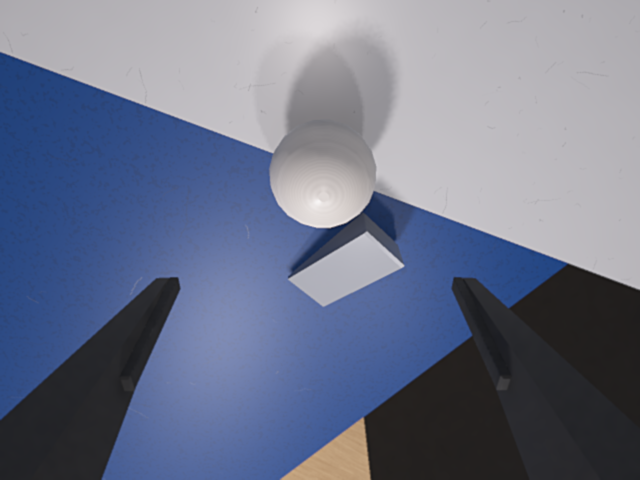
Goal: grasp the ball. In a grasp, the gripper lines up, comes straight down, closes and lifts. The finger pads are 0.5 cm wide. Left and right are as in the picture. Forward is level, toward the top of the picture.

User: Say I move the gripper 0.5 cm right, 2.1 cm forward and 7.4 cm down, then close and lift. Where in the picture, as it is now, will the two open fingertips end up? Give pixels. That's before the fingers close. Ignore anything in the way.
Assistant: (232, 135) and (422, 135)

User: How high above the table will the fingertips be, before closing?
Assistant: 2.8 cm

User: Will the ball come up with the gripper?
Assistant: No

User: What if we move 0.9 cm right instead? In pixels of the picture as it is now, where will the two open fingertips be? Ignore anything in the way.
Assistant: (210, 282) and (482, 282)

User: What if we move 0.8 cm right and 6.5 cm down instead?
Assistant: (242, 190) and (428, 190)

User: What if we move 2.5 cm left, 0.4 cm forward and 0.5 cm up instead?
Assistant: (79, 281) and (368, 281)

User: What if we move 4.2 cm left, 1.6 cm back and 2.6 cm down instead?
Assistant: (91, 276) and (310, 276)
